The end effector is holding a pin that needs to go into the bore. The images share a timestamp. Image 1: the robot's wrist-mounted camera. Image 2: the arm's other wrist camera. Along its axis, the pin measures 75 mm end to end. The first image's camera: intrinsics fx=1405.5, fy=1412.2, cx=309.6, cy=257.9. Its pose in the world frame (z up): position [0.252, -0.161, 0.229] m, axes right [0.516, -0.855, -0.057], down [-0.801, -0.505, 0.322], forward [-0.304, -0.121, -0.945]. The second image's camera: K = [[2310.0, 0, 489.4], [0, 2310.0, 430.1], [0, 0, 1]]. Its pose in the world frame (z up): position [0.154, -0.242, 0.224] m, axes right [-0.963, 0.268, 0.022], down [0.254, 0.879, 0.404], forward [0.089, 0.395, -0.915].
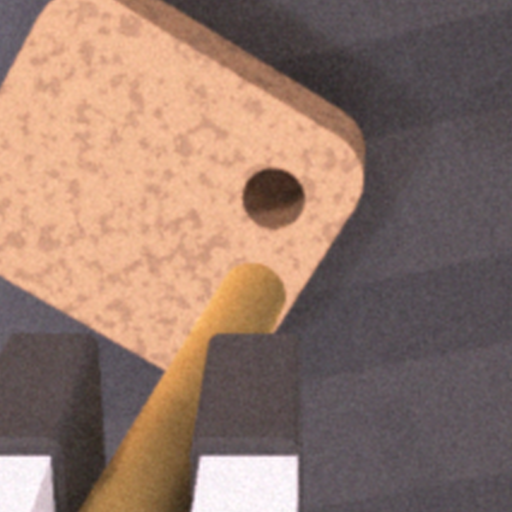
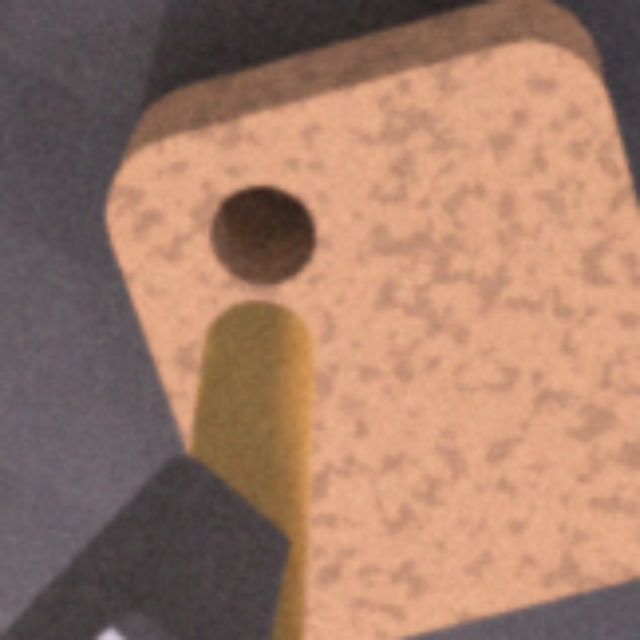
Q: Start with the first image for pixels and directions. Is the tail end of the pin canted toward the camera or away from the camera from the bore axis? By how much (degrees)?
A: Toward, 1 degree
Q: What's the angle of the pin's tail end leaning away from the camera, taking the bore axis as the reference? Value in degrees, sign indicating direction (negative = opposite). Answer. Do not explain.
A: -1
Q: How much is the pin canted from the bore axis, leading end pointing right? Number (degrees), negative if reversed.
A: 5
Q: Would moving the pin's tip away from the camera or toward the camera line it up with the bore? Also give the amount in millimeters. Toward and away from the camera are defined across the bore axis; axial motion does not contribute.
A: Toward, 3.0 mm
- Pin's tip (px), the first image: [253, 294]
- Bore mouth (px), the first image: [273, 198]
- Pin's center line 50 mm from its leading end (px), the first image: [169, 449]
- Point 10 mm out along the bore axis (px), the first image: [268, 217]
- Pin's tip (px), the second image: [258, 350]
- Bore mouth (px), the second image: [262, 236]
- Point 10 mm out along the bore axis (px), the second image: [255, 272]
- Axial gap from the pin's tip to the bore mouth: 34.8 mm
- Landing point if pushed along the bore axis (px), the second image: [284, 212]
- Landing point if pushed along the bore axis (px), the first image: [274, 217]
